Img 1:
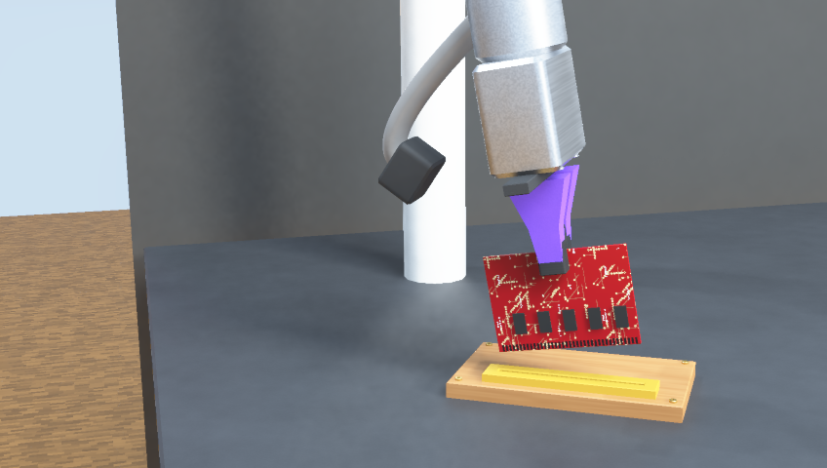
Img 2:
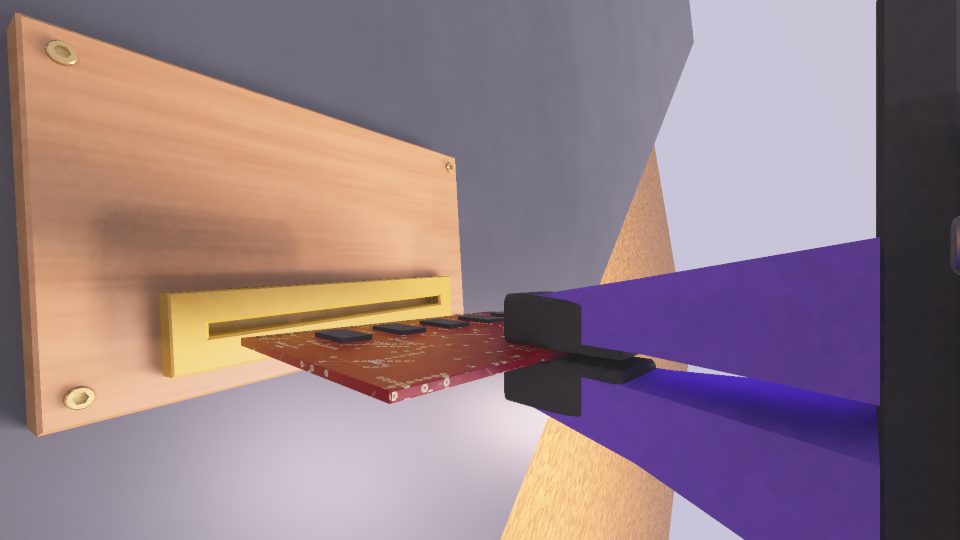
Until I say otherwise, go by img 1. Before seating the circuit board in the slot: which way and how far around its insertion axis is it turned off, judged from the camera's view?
clockwise 2°
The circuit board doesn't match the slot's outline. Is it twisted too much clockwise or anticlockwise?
clockwise
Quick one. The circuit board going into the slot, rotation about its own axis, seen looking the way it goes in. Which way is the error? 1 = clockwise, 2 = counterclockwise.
1
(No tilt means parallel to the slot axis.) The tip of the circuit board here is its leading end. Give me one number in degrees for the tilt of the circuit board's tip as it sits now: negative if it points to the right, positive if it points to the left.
-10°
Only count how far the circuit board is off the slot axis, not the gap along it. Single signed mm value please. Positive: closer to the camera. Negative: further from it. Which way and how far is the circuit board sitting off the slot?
3.5
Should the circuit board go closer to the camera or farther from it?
Farther
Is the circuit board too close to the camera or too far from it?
Too close
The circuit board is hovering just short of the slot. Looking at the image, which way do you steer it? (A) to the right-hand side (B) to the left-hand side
A
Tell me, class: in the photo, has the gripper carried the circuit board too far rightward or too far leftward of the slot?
It has carried it too far leftward.
